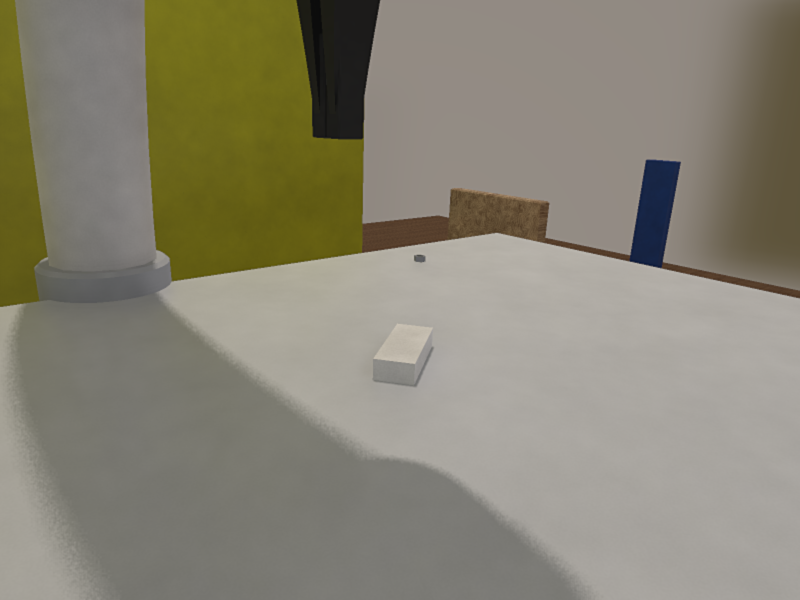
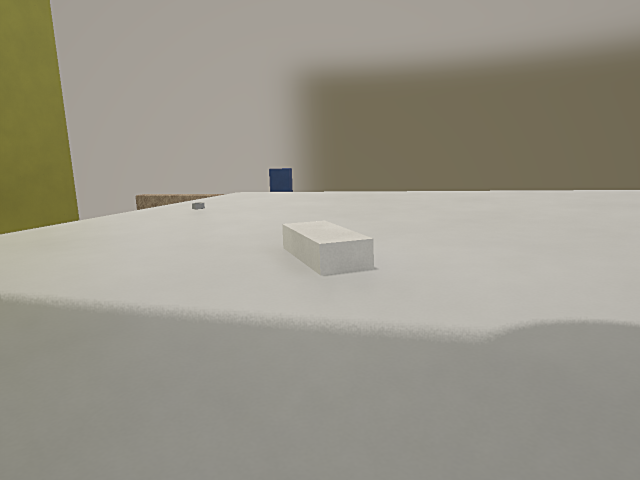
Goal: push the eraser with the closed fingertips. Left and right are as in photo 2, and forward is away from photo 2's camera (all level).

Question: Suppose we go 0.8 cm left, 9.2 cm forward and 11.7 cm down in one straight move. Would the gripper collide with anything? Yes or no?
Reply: Yes
